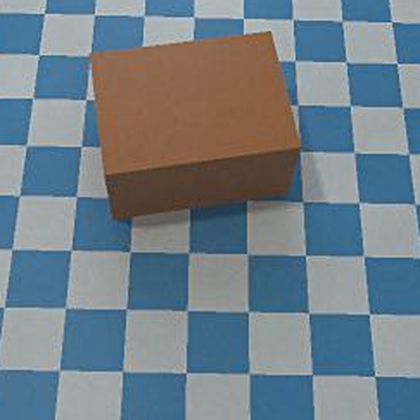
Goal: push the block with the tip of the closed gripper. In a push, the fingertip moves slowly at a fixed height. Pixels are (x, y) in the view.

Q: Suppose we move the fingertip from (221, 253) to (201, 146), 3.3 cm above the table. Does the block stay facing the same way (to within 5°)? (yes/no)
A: yes
